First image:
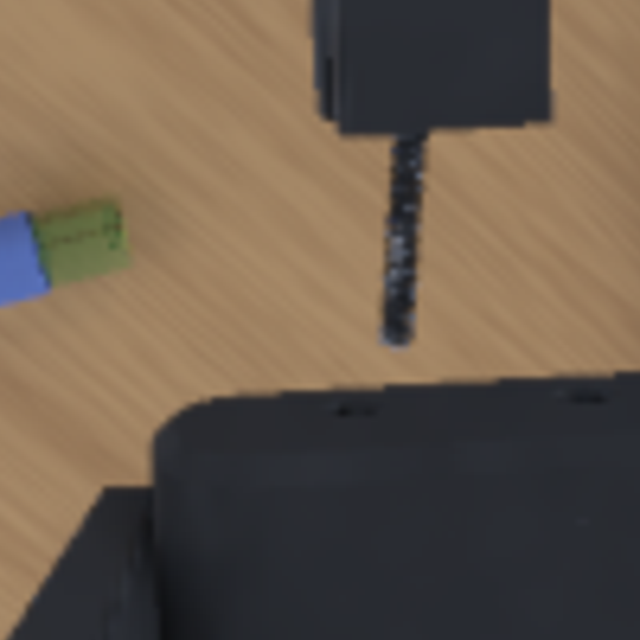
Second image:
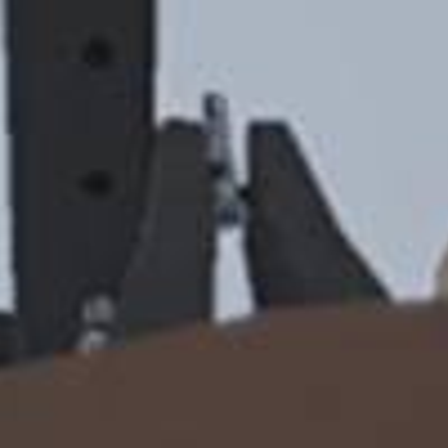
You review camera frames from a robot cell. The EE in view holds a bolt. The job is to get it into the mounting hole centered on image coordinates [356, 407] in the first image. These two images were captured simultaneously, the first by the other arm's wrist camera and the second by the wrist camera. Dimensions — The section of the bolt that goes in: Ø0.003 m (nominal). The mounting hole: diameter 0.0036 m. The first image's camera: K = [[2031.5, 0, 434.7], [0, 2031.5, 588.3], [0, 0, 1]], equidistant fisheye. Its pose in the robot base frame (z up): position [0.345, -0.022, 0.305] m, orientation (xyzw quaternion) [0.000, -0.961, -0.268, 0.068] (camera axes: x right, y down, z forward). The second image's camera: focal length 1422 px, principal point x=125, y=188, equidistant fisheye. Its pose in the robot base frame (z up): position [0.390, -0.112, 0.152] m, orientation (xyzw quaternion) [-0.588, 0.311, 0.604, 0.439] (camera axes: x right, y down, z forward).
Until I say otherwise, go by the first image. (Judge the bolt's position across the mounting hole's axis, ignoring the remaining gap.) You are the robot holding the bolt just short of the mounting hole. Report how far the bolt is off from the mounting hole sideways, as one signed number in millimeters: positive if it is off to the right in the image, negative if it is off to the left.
+3 mm

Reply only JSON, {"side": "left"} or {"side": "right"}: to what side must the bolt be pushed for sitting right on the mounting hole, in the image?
{"side": "left"}

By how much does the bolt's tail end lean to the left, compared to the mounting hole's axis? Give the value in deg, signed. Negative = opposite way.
-4

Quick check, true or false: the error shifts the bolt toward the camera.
False

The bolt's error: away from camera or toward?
Away from the camera.
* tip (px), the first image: x=395, y=343
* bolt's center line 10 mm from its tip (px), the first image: x=404, y=217
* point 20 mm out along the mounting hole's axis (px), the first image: x=352, y=128
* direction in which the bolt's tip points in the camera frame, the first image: [-0.07, 0.93, 0.36]
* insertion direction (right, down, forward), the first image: [0.00, 0.93, 0.37]
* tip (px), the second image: x=213, y=101
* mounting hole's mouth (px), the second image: x=99, y=54
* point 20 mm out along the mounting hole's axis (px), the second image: x=96, y=120
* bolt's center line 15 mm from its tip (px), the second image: x=221, y=161
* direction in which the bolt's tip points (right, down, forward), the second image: [0.00, -0.49, 0.87]
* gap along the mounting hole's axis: 1 mm
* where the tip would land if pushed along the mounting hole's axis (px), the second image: x=213, y=98
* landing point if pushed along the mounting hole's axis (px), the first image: x=395, y=355

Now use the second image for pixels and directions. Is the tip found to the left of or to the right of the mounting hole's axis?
right

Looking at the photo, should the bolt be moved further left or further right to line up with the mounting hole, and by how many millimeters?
Further left, 13 mm
